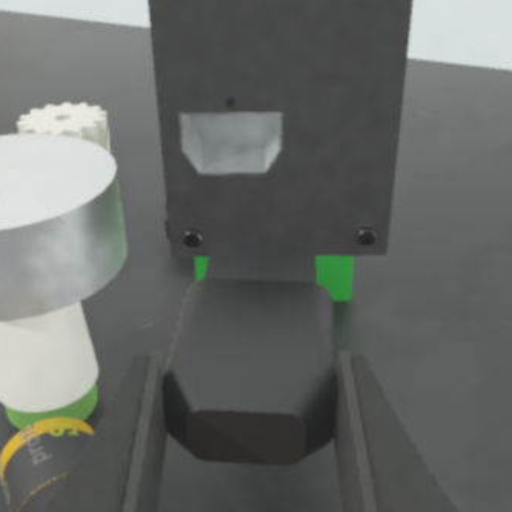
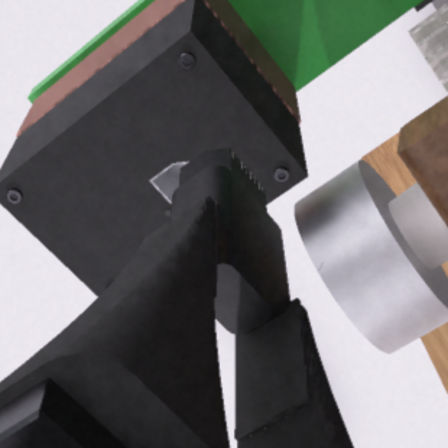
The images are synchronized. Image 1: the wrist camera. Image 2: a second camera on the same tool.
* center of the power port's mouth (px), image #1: [231, 144]
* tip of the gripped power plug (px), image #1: [263, 271]
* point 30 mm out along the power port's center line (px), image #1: [225, 206]
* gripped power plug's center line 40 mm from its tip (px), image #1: [249, 401]
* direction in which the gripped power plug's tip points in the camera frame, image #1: [0.07, -0.55, 0.83]
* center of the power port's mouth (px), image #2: [194, 194]
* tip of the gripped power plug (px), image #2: [226, 182]
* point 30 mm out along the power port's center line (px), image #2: [189, 248]
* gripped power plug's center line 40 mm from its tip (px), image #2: [229, 276]
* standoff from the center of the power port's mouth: 25 mm
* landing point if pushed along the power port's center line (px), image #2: [227, 141]
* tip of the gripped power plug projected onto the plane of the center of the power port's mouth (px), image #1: [263, 214]
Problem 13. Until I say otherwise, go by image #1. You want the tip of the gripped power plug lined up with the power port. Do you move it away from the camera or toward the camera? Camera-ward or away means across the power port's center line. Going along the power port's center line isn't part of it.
toward
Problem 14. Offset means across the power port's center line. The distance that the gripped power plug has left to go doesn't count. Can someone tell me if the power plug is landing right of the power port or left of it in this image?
It's landing right of it.
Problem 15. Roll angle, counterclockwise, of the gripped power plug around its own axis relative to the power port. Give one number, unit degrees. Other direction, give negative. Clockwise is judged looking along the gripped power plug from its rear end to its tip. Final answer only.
-1
